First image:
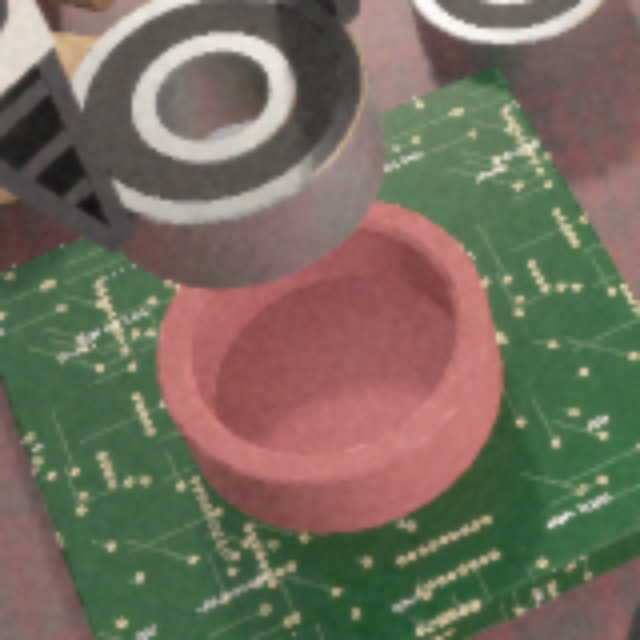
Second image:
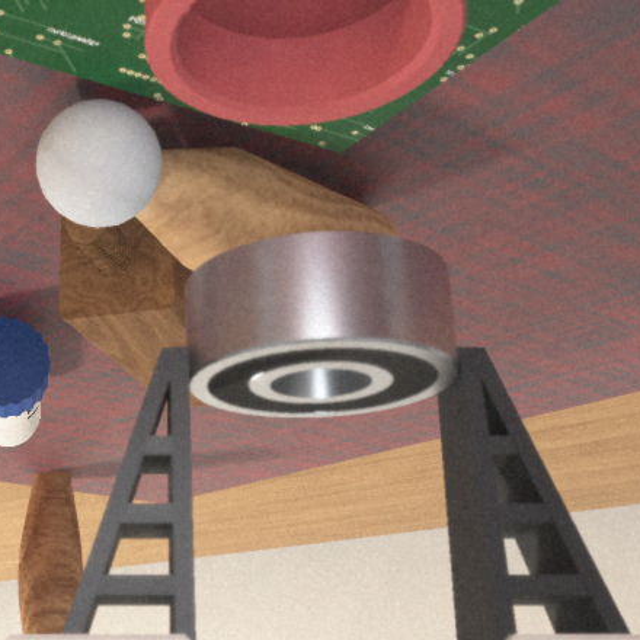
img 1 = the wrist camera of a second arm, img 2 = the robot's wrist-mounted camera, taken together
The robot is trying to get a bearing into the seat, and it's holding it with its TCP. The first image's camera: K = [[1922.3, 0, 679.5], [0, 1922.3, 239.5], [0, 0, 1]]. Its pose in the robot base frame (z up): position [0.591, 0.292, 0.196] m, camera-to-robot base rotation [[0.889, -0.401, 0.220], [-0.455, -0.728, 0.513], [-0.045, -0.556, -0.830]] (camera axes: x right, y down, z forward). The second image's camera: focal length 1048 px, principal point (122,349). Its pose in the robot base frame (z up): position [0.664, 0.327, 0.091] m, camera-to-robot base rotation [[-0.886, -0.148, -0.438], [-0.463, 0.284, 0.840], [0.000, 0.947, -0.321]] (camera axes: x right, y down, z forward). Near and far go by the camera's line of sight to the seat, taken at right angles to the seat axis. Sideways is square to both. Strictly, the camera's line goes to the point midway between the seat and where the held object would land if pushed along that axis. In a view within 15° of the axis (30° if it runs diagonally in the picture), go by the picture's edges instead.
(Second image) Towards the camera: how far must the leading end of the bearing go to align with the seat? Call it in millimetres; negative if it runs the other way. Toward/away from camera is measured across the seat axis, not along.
2.6
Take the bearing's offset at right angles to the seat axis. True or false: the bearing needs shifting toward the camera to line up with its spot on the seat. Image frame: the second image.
True
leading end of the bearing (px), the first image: (241,166)
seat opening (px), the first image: (322,332)
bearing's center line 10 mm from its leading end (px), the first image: (215,102)
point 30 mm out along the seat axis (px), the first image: (259,170)
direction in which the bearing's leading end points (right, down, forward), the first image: [0.05, 0.56, 0.83]
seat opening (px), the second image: (302,45)
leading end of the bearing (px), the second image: (314,286)
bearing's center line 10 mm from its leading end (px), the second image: (320,374)
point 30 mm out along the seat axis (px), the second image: (318,287)
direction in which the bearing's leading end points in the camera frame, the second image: [0.00, -0.95, 0.32]
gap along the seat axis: 28.7 mm
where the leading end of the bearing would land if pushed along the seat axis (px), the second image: (300,58)
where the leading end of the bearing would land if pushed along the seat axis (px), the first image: (303,322)
